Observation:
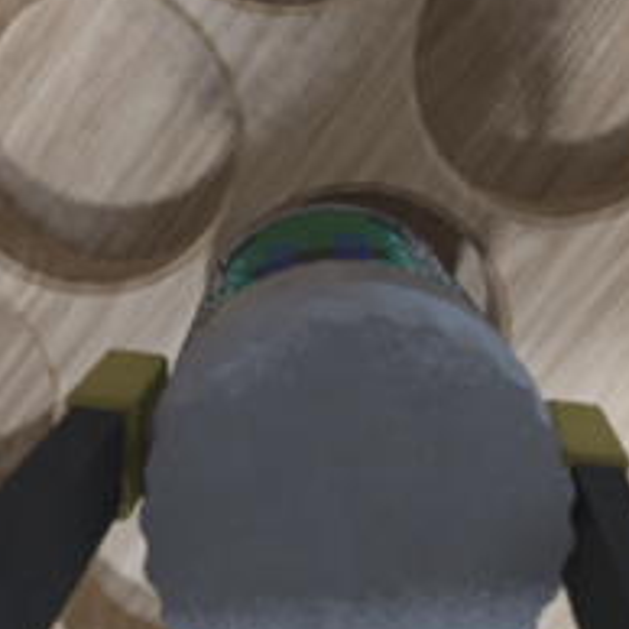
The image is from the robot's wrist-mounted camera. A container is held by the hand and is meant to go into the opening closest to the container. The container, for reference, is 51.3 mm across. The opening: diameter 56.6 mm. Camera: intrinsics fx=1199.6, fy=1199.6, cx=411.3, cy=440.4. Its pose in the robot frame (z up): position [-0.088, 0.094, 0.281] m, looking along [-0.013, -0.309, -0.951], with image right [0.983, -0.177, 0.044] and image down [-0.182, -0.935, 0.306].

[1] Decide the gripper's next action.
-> Swing the container's tail end 3 degrees to the left, pivoting on its leading end. Shift the container 0.58 cm to the right. Then push it straight in.

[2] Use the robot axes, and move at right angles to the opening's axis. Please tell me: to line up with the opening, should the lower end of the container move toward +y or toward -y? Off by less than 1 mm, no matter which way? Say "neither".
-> -y

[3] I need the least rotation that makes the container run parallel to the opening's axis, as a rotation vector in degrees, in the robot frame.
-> [0, -3, 0]

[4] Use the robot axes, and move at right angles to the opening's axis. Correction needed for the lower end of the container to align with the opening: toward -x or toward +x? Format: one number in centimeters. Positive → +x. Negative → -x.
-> 0.55

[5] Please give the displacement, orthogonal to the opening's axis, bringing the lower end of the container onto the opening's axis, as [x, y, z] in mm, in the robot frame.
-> [5.5, -1.9, 0.0]

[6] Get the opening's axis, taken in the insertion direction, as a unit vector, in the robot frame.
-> [0.00, 0.00, -1.00]

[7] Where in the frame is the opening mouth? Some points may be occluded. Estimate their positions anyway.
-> [360, 336]

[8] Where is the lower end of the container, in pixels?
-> [331, 334]

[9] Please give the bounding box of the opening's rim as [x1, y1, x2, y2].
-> [217, 192, 502, 471]

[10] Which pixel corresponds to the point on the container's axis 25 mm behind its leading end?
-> [335, 363]

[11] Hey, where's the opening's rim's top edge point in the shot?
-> [358, 192]

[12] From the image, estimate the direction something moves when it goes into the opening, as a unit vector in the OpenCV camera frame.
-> [-0.04, -0.31, 0.95]

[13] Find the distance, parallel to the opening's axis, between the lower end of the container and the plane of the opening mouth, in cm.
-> Hard to tell from nearly end-on: probably 0.00 to 2.00 cm. A look from the side would help.

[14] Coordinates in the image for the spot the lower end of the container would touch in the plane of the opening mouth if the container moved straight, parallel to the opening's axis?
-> [331, 332]

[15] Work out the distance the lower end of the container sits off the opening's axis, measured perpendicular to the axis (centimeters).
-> 0.59
